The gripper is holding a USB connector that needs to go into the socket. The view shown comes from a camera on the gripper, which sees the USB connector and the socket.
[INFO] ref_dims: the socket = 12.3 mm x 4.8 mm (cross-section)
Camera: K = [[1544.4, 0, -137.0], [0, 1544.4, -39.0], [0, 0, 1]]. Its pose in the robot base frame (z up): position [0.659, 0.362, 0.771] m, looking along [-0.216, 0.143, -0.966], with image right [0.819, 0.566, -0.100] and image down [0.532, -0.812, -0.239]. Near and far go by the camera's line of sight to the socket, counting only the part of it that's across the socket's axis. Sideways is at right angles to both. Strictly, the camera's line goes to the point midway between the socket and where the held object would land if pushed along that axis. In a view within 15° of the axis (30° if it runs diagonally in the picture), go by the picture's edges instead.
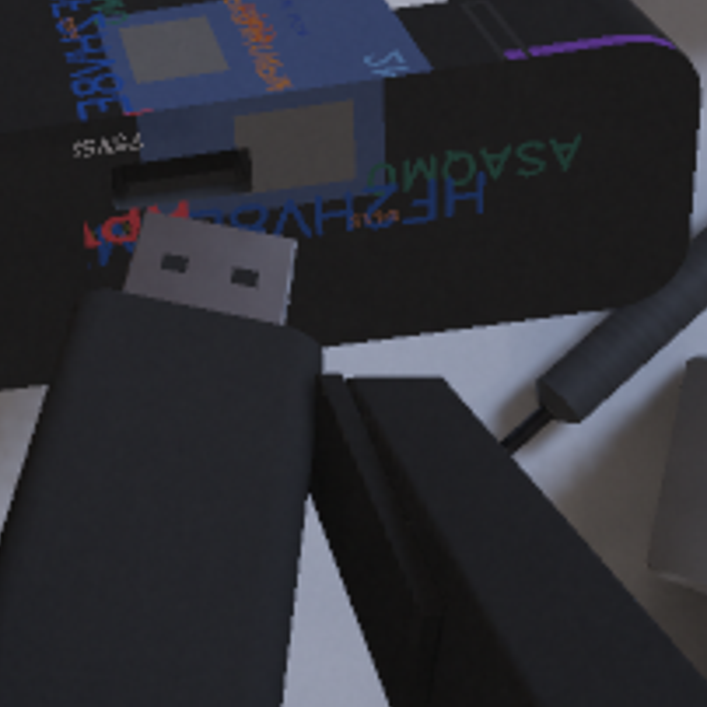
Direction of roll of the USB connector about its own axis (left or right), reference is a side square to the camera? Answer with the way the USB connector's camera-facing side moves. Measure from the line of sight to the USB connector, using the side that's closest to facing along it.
Left
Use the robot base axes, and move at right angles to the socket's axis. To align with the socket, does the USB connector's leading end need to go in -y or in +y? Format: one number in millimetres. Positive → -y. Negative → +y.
1.9
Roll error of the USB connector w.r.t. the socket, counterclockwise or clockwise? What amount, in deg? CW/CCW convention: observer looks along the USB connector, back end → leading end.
Clockwise, 9 deg
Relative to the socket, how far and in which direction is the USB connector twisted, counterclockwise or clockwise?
It's twisted 9° clockwise.
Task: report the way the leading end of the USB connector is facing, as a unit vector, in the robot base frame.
[-0.17, 0.70, -0.69]
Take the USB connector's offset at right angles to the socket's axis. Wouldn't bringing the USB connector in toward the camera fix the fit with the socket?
No
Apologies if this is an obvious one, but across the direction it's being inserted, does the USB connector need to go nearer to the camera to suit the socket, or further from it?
further
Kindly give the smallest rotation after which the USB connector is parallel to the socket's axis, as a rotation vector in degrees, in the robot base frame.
[-12, 10, 13]
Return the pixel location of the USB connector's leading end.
(217, 244)
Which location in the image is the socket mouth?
(182, 179)
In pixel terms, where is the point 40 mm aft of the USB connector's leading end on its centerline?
(121, 682)
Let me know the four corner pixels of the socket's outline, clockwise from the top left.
(110, 166), (250, 146), (253, 191), (115, 211)
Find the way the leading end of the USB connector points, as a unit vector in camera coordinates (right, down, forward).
[0.33, -0.50, 0.81]
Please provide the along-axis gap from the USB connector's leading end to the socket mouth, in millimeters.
13.6 mm
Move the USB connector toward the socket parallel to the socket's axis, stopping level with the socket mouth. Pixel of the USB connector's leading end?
(184, 151)
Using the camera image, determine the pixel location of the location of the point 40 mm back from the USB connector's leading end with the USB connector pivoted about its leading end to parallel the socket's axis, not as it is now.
(369, 671)
